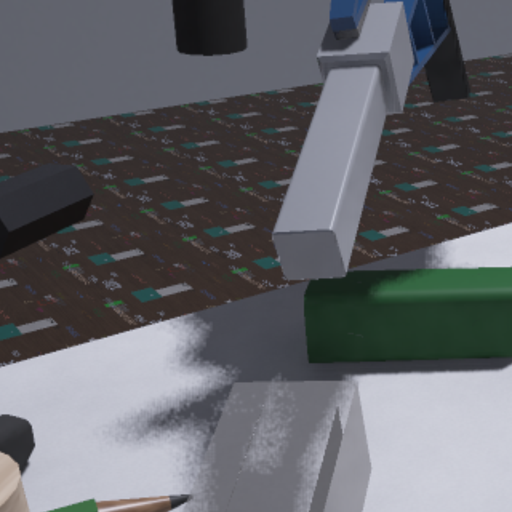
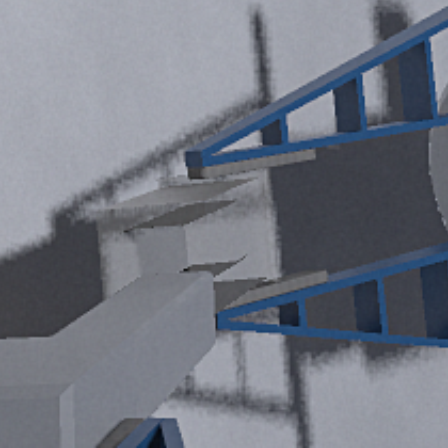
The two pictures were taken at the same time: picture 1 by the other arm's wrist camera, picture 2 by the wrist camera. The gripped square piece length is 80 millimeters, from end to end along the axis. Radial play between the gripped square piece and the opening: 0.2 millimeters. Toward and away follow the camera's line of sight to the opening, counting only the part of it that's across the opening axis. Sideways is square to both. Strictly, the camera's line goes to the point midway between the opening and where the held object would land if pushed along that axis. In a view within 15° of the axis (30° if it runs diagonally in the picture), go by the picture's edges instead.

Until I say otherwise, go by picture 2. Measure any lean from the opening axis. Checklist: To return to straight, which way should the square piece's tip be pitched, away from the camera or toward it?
The tip should be pitched 6° toward the camera.
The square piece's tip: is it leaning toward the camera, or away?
away
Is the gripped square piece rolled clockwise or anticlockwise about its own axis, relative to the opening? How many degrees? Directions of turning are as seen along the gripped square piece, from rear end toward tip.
clockwise, 3 deg
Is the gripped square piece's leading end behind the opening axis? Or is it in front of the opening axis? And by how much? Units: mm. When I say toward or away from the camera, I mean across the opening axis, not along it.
in front, 10.7 mm
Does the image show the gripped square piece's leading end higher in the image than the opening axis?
no
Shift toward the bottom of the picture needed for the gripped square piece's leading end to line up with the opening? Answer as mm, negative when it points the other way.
-8.3
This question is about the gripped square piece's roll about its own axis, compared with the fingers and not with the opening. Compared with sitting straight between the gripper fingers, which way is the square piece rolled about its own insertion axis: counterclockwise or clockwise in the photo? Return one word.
counterclockwise
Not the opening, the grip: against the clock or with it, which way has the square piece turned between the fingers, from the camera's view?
against
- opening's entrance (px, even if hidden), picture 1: [305, 426]
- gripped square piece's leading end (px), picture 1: [309, 256]
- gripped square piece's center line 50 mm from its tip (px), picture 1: [355, 101]
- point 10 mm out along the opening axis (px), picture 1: [317, 384]
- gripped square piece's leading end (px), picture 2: [177, 310]
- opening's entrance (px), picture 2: [154, 262]
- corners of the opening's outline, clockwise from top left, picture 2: [118, 230], [184, 224], [191, 294], [124, 300]
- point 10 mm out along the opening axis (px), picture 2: [133, 273]
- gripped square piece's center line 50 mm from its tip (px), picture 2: [80, 395]
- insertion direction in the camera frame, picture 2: [0.13, 0.06, 0.99]
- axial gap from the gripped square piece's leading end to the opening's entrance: 28.5 mm
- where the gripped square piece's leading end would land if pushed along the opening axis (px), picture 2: [231, 276]
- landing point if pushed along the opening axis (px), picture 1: [269, 363]
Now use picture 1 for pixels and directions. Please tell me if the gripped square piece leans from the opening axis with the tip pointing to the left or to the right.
right
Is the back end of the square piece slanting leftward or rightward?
It slants leftward.
